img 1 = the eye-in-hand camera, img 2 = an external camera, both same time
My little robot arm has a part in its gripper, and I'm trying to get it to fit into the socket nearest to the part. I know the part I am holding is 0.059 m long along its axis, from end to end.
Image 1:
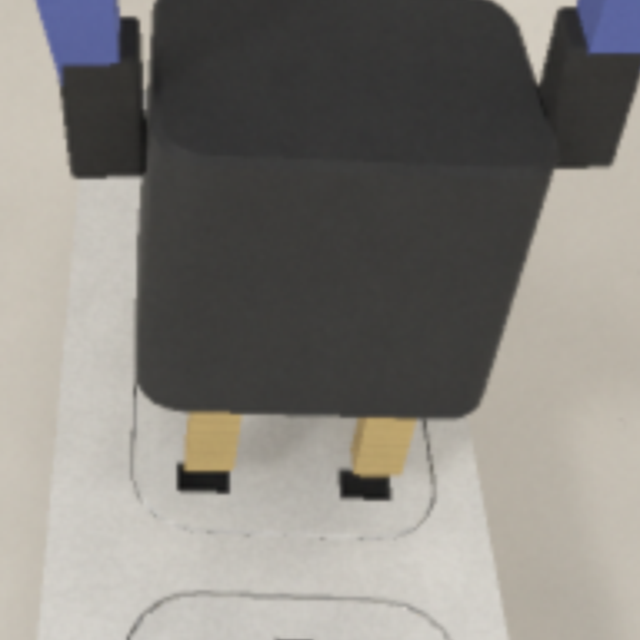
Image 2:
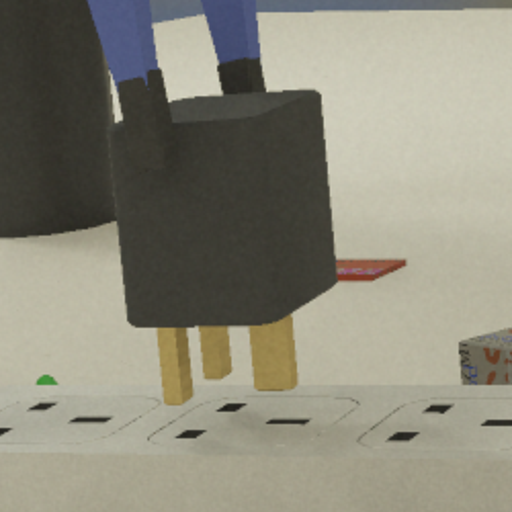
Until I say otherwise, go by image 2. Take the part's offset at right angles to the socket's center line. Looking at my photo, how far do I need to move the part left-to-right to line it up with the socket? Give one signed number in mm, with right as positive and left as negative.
+1.8 mm
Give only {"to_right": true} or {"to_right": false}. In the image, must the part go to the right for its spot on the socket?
{"to_right": true}
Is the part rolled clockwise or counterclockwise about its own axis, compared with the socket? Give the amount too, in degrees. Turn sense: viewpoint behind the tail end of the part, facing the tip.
counterclockwise, 1°
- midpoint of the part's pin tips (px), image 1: (287, 405)
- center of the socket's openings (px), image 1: (280, 425)
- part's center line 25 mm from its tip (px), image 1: (309, 278)
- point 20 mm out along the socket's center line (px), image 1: (298, 330)
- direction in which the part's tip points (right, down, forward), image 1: [-0.07, 0.77, 0.64]
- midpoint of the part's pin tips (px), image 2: (242, 389)
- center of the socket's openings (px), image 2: (254, 421)
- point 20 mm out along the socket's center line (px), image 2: (245, 326)
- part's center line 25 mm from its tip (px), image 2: (230, 270)
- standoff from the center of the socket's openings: 6.8 mm
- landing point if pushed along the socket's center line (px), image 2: (245, 421)
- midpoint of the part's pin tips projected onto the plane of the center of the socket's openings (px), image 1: (281, 436)
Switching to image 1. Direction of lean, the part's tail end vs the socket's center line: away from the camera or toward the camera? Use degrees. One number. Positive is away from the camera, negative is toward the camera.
0
